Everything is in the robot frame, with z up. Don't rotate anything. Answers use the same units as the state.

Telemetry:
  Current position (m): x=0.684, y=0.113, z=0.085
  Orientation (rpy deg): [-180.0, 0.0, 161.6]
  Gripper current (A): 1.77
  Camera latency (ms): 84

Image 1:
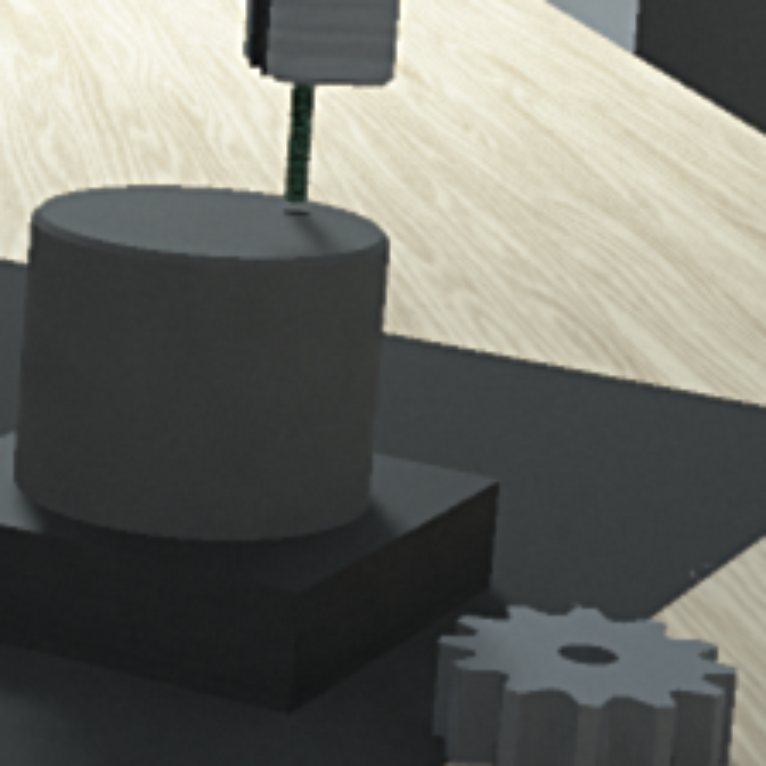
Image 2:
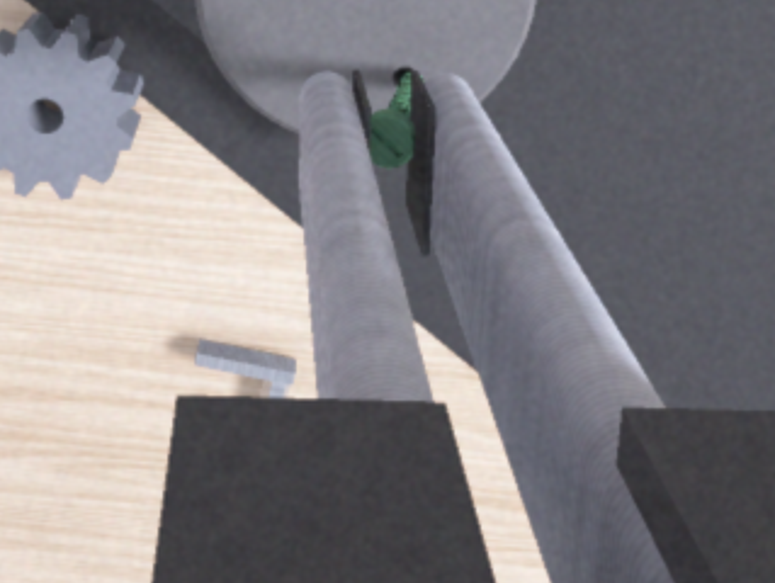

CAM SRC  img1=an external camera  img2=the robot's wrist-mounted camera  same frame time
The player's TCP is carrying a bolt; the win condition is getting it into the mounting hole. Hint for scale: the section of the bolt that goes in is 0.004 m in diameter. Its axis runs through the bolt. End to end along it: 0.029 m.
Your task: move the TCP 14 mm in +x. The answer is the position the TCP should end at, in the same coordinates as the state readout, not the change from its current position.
x=0.698, y=0.113, z=0.085
